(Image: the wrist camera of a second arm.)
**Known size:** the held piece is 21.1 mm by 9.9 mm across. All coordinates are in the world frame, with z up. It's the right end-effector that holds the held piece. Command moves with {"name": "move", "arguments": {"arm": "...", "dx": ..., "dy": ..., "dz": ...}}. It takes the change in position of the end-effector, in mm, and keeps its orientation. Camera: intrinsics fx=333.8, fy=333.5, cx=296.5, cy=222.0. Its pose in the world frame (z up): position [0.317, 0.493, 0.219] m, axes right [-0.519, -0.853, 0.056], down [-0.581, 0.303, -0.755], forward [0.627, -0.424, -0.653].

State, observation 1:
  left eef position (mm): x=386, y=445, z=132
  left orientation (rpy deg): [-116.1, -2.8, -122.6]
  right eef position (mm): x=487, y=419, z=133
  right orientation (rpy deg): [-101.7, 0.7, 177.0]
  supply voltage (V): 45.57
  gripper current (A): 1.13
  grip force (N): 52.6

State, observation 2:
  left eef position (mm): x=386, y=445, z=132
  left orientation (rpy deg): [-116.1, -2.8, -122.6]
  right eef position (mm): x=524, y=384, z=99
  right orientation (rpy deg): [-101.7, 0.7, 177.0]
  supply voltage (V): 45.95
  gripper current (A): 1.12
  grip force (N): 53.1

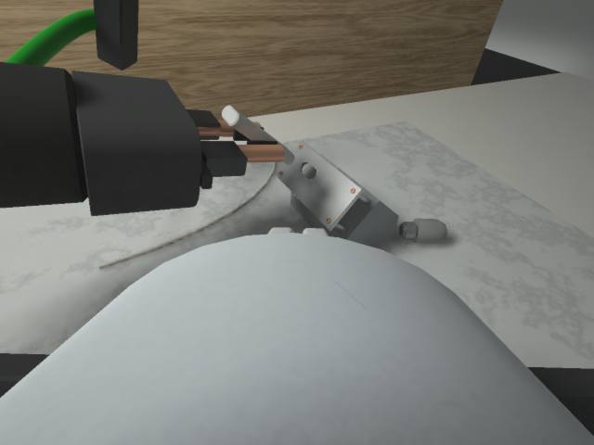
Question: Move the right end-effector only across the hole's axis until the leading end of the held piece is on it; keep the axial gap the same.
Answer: {"name": "move", "arguments": {"arm": "right", "dx": 0, "dy": 0, "dz": 0}}

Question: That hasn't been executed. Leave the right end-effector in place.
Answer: {"name": "move", "arguments": {"arm": "right", "dx": 0, "dy": 0, "dz": 0}}
